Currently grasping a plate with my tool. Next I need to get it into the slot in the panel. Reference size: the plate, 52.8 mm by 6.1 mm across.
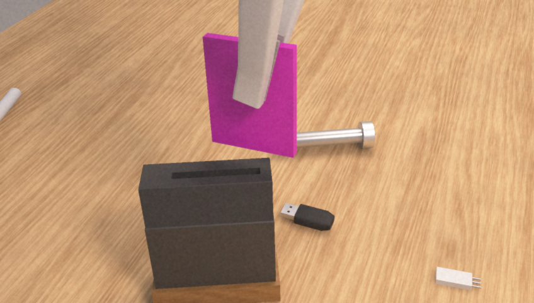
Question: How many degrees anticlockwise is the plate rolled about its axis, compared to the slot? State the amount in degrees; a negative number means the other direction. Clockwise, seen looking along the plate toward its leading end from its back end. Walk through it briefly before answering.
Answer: Across its leading end, its midline runs from (214, 139) to (295, 155)
Matched to the slot, that would run from (209, 149) to (297, 144)
So it's rolled about 25° clockwise
=> -25
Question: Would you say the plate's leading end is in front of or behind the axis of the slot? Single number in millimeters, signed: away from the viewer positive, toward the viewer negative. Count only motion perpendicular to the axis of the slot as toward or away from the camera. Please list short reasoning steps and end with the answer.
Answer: Leading end at (253, 147), slot at (216, 173)
Gap along the axis ≈ 11.5 mm
Pushed straight in, it lands at (254, 162)
Its miss has a component of 7.7 px away from the viewer
Scale that way ≈ 0.96 px/mm
Offset = 7.7 / 0.96 = 8.0 mm
=> 8.0
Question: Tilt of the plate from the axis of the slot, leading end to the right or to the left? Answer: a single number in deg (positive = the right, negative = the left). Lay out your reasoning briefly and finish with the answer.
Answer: Leading end at (253, 147)
20 mm back along its center line: (252, 118)
If it were straight, that would be at (252, 118)
The difference has a component of 0.0 px to the right
At about 1.71 px/mm, that's 0.0 / 1.71 = 0.0 mm
Its back end leans asin(0.0 / 20) = 0° that way
=> 0
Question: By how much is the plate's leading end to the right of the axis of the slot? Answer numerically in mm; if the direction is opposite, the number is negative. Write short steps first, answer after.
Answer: Leading end at (253, 147), slot at (216, 173)
Gap along the axis ≈ 11.5 mm
Pushed straight in, it lands at (254, 162)
Its miss has a component of 39.0 px to the right
Scale that way ≈ 1.65 px/mm
Offset = 39.0 / 1.65 = 23.6 mm
=> 23.6
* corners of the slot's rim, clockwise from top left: (172, 172), (260, 167), (260, 173), (171, 179)
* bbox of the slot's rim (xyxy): [171, 167, 260, 179]
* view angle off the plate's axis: 57 degrees
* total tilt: 0 degrees
